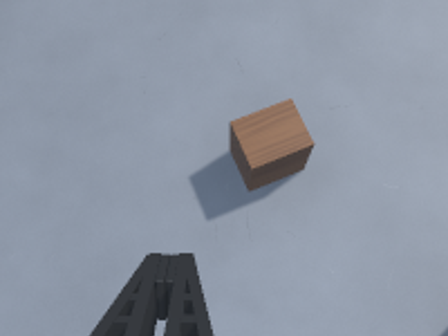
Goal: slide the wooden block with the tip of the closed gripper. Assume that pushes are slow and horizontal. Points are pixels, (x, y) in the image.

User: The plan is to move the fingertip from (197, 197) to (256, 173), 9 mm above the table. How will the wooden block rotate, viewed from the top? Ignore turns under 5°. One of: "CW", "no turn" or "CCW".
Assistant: CCW
